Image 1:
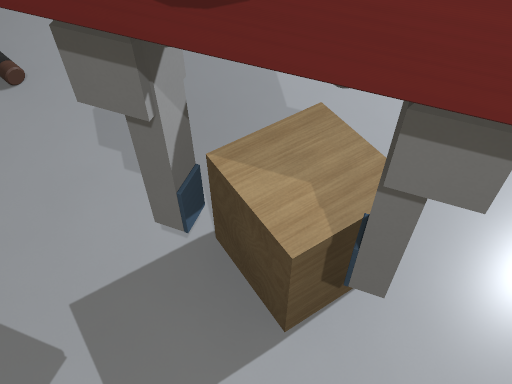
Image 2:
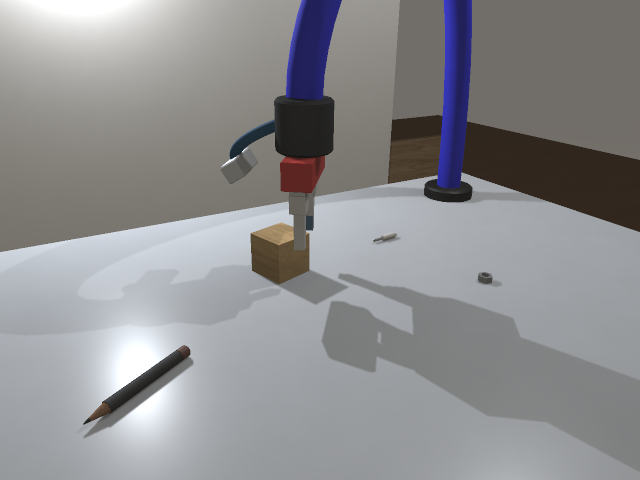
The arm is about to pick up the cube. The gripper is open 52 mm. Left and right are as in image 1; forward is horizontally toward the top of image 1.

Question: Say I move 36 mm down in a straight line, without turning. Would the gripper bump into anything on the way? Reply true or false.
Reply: false
